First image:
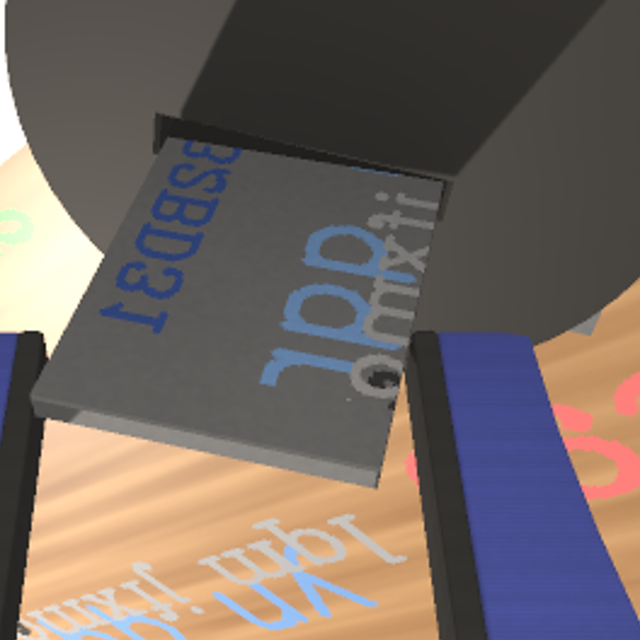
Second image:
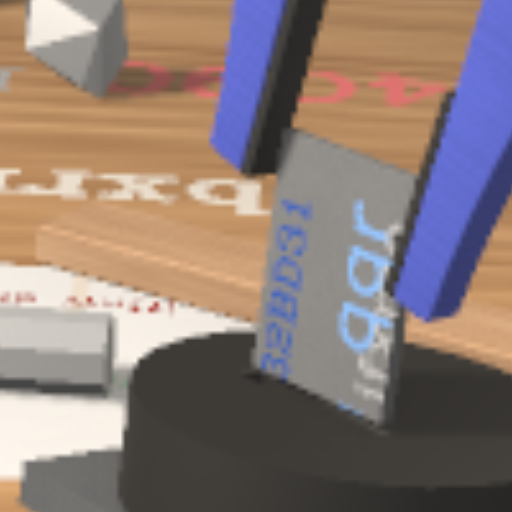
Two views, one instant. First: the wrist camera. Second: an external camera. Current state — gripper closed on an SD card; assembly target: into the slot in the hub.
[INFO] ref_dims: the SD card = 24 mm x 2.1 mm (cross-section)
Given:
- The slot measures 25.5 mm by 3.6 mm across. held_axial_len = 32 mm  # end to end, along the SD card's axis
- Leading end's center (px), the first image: (302, 167)
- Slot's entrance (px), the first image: (298, 166)
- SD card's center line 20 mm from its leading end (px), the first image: (244, 322)
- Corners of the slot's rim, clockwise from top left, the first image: (159, 117), (447, 184), (438, 216), (158, 150)
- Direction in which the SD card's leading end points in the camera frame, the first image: [0.26, -0.67, 0.70]
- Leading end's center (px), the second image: (320, 393)
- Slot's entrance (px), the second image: (311, 401)
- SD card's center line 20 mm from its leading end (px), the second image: (341, 244)
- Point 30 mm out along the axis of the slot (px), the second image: (342, 176)
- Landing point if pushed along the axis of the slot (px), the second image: (319, 402)
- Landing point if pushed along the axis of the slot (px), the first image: (305, 160)
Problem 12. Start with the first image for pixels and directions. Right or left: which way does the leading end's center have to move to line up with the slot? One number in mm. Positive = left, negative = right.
0.3
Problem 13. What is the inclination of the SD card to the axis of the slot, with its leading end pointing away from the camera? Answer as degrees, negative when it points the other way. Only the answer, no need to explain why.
0
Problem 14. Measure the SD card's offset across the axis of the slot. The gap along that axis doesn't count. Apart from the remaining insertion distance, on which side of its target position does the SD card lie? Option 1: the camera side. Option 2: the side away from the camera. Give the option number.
1
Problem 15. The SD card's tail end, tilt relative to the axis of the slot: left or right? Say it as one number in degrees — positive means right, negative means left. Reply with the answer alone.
0
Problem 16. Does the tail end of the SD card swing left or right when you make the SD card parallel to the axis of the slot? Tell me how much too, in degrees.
0°
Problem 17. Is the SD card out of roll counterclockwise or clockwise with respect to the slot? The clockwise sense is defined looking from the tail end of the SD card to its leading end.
Counterclockwise
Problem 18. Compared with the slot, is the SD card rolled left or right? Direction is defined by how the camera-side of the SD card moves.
Left
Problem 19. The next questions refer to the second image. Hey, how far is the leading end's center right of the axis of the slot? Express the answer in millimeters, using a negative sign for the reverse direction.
1.0
